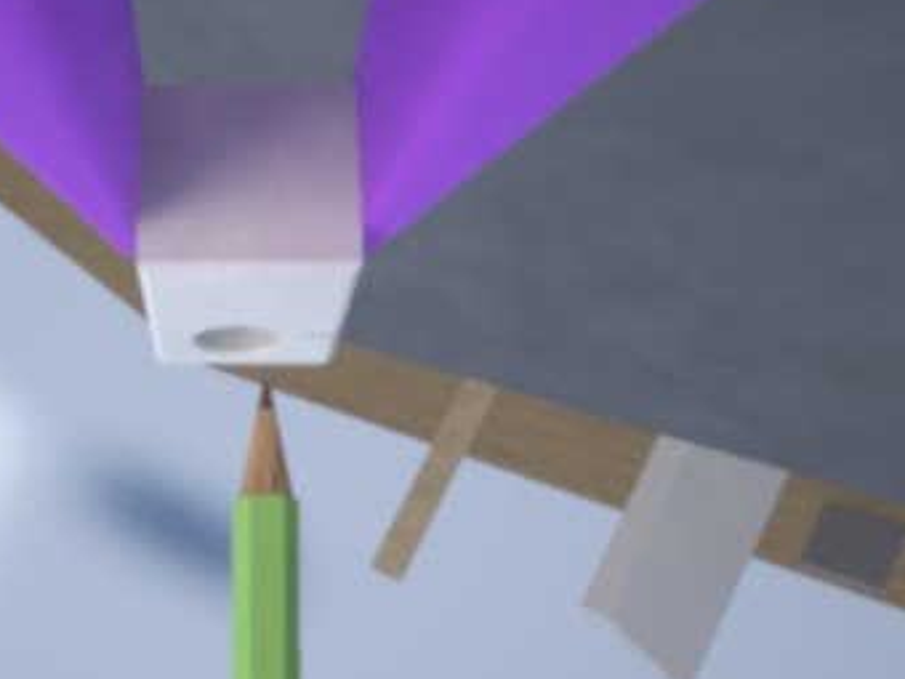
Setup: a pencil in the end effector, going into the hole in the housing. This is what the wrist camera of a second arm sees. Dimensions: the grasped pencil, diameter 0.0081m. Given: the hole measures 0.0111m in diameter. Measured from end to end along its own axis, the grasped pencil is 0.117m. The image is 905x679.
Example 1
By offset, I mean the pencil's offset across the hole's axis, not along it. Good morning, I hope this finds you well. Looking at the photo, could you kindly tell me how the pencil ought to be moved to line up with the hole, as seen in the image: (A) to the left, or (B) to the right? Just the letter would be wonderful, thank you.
A
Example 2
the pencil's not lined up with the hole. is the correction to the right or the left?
to the left
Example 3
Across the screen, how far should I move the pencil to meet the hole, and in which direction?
3.8 mm to the left
